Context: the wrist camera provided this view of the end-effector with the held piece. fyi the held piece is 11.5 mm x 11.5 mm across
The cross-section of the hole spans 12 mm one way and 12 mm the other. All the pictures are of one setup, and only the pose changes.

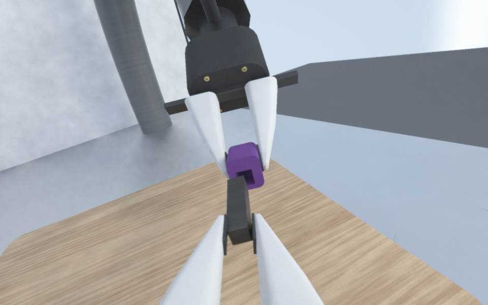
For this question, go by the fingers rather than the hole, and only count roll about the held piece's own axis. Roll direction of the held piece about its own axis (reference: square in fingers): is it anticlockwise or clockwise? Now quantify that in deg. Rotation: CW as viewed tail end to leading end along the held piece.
14 degrees anticlockwise

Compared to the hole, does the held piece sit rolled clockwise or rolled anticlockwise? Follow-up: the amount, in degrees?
3 degrees anticlockwise
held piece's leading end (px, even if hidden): (237, 183)
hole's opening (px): (245, 178)

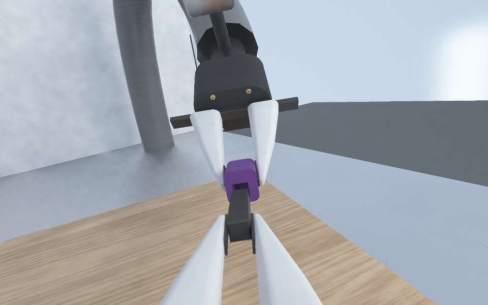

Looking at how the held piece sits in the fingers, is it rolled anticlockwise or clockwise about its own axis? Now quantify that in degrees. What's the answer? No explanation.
7 degrees anticlockwise

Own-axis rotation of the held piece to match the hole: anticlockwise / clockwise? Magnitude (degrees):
0 degrees
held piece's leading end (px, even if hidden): (240, 196)
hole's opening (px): (241, 190)
